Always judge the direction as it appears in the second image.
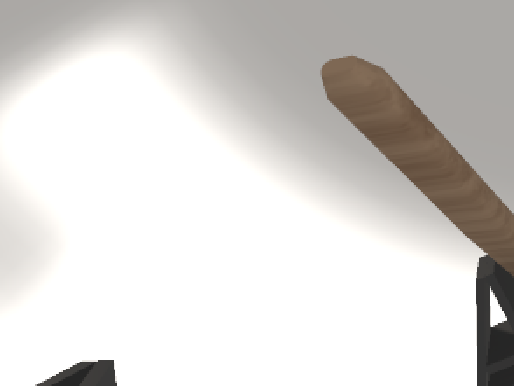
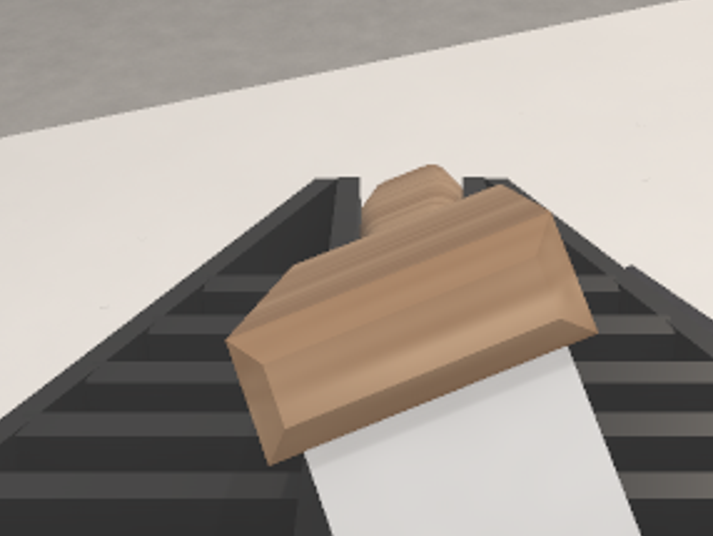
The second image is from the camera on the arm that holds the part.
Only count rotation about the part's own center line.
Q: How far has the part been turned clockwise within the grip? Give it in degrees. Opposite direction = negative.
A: -21
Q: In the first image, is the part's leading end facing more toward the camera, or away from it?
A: toward
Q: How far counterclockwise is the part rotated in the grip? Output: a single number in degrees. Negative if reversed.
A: 21
